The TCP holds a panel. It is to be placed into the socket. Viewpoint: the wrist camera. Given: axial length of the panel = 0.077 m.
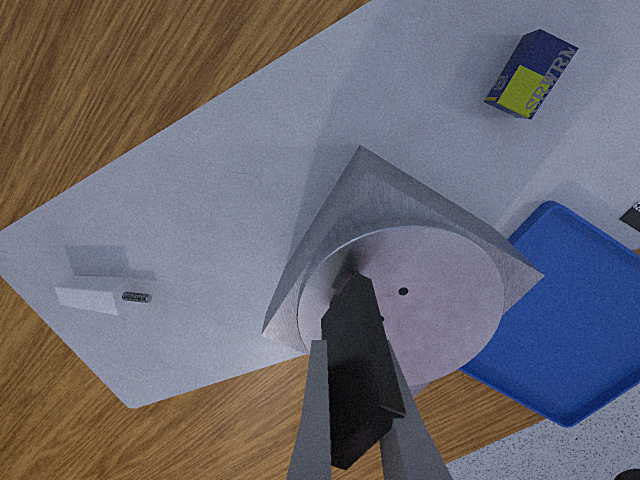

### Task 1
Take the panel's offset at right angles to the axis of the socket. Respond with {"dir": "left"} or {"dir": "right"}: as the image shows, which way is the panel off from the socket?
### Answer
{"dir": "left"}
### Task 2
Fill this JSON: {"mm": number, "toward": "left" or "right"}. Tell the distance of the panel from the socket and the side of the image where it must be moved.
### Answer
{"mm": 21.9, "toward": "right"}
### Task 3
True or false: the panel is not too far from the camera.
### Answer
True
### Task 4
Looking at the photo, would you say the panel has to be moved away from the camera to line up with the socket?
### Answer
Yes
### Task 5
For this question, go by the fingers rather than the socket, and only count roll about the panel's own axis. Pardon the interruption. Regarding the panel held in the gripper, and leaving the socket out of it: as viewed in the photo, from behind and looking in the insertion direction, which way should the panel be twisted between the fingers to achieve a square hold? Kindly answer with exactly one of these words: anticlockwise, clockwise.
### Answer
anticlockwise
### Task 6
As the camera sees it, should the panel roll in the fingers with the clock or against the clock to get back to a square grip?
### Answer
against the clock
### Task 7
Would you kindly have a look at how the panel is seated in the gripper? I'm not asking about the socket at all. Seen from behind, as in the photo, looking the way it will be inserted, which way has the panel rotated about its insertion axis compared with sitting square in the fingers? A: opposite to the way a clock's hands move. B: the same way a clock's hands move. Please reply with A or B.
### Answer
B
